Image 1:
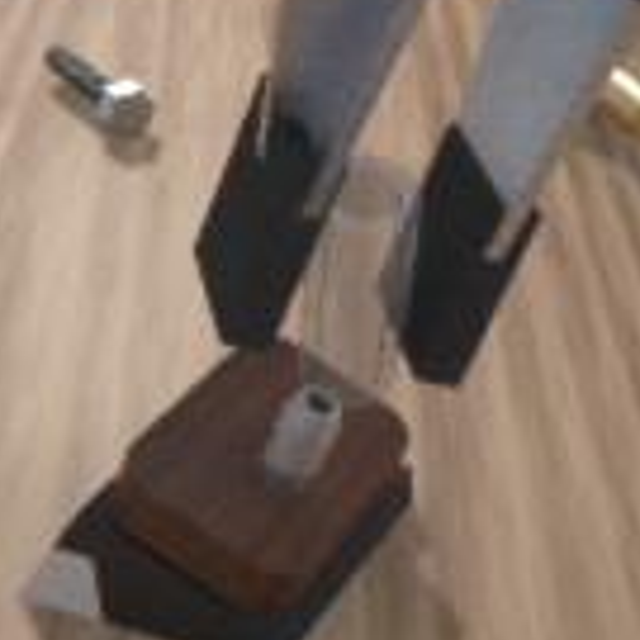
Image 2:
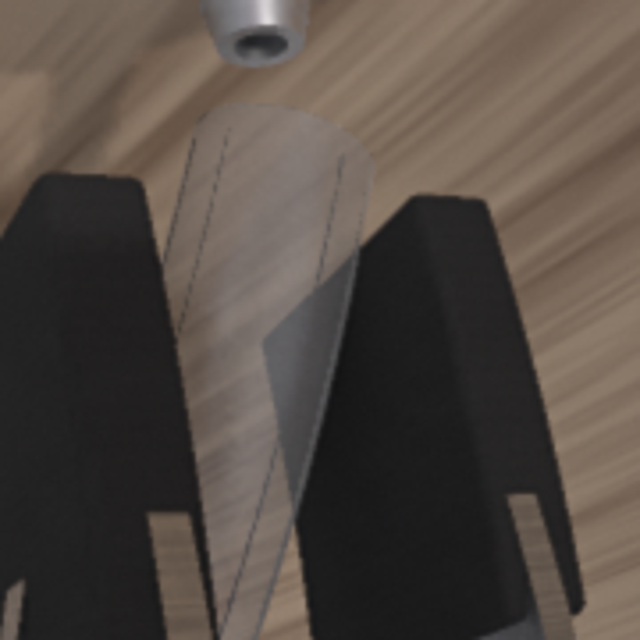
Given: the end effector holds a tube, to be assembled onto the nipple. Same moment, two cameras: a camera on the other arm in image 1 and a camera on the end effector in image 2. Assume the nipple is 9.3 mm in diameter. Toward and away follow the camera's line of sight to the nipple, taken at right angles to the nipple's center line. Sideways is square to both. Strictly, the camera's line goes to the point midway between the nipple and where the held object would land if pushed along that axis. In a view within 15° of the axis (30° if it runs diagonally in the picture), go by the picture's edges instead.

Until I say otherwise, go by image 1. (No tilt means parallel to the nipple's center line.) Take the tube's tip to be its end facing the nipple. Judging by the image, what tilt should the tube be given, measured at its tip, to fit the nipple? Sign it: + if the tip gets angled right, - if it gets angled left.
-12.3°

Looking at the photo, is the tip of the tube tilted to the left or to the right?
To the right.

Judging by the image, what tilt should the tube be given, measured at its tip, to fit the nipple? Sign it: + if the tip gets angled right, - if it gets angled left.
-12.3°

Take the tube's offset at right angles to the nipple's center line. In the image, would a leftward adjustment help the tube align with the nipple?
Yes

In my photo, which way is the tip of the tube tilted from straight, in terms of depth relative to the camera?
Away from the camera
